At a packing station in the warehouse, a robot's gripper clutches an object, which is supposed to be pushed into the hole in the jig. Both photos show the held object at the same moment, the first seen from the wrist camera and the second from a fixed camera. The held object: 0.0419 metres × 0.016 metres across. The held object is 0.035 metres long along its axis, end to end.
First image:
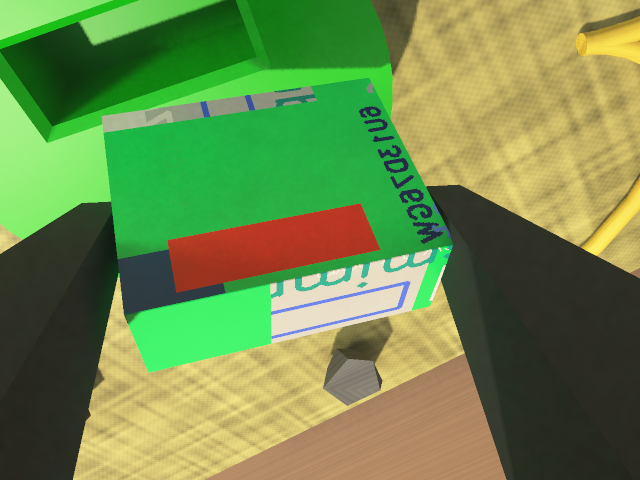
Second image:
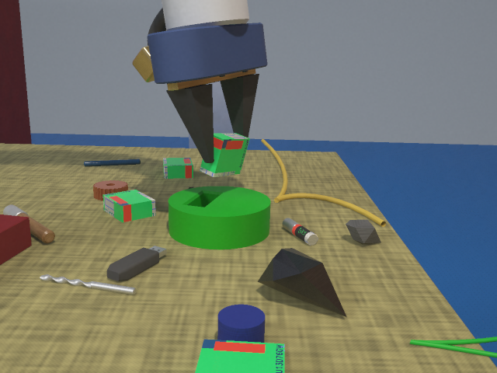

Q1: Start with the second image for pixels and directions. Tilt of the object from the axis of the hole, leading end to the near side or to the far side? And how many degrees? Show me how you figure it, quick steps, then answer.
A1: If it were straight, the object would be seen about 75° from end-on
It's seen about 75° from end-on
Its tail end leans 75 - 75 = 0°
Final answer: 0 deg
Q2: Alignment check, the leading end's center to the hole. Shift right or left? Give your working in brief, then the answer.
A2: Leading end at [220, 172], hole at [203, 198]
Gap along the axis ≈ 20.8 mm
Pushed straight in, it lands at [220, 194]
Its miss has a component of 16.7 px right
Scale that way ≈ 1.11 px/mm
Offset = 16.7 / 1.11 = 15.0 mm
Final answer: Left
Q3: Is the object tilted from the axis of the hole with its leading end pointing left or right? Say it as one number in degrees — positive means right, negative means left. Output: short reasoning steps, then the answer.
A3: Leading end at [220, 172]
30 mm back along its center line: [228, 140]
If it were straight, that would be at [220, 139]
The difference has a component of 8.2 px right
At about 1.13 px/mm, that's 8.2 / 1.13 = 7.3 mm
Its tail end leans asin(7.3 / 30) = 14° that way, so its leading end points left
Final answer: -14
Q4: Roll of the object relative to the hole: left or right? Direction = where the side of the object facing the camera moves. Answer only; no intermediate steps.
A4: Left
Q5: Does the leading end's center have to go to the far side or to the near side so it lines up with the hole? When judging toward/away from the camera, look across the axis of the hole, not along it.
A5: Near side
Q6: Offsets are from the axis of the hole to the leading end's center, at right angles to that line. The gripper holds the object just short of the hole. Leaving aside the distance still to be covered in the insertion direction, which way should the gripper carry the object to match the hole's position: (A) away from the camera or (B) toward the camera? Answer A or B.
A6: B
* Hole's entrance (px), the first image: [132, 58]
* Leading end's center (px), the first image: [243, 133]
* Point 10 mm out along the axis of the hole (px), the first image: [127, 83]
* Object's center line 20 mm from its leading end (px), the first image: [272, 226]
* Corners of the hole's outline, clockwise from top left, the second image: [185, 204], [203, 191], [220, 192], [203, 206]
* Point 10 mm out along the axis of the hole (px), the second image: [203, 187]
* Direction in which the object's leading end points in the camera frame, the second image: [-0.27, 0.93, 0.26]
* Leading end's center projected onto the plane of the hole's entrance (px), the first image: [237, 75]
